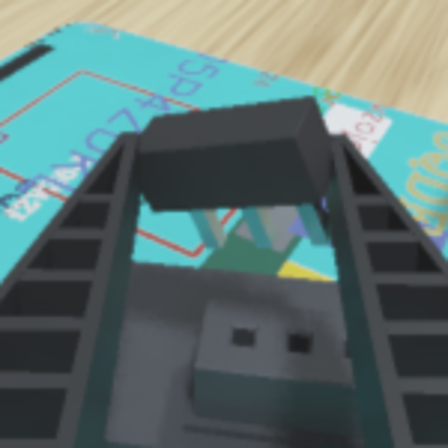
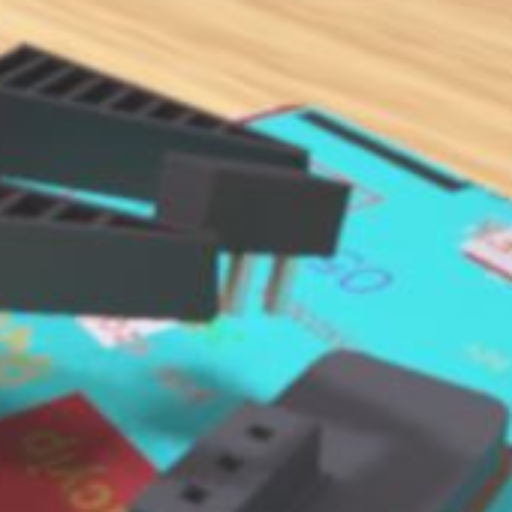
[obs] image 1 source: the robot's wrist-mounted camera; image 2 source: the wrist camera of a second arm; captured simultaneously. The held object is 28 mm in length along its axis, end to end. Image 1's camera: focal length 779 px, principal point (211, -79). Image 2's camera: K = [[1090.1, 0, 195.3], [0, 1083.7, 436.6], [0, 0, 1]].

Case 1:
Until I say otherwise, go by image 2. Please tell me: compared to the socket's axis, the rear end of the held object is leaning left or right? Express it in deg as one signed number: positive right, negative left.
12
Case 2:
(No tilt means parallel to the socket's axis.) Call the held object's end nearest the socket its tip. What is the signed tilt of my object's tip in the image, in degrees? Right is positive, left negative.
-12°
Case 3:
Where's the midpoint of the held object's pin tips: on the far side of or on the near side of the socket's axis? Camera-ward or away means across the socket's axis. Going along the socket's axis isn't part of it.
Far side
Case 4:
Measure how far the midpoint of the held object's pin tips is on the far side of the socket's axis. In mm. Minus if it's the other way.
7.8
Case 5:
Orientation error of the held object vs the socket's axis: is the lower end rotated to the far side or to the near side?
Near side
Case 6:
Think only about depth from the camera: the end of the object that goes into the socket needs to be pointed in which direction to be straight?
Away from the camera
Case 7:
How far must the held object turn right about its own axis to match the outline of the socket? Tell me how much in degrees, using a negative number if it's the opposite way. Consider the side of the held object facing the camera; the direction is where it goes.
15
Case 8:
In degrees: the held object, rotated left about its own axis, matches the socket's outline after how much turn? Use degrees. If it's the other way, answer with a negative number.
-15
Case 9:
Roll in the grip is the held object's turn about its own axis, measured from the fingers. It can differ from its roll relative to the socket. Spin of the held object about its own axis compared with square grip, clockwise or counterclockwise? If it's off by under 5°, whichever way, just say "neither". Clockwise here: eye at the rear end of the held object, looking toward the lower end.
Clockwise
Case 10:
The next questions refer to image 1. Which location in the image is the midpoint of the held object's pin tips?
(268, 241)
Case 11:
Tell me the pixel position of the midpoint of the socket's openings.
(298, 341)
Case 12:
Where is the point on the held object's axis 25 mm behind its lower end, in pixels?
(221, 136)
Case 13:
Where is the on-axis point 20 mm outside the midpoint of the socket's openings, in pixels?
(301, 266)
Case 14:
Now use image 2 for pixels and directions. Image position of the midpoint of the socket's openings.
(229, 460)
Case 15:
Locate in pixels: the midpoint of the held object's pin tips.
(230, 314)
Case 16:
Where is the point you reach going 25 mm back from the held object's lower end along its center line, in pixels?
(260, 183)
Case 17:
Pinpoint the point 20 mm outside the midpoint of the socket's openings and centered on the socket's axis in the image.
(229, 377)
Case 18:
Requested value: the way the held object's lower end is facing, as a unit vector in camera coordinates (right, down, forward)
[-0.21, 0.92, 0.33]
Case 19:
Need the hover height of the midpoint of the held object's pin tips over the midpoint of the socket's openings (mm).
29.2 mm
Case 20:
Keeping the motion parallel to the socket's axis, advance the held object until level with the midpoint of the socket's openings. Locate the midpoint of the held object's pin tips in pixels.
(229, 436)
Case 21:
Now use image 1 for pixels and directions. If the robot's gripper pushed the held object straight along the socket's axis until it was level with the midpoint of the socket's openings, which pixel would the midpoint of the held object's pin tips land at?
(266, 353)
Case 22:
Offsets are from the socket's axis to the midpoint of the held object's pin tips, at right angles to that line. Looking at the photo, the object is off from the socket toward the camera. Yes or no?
Yes
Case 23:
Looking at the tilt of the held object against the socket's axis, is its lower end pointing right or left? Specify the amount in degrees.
Right, 21°
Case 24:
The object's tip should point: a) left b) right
a
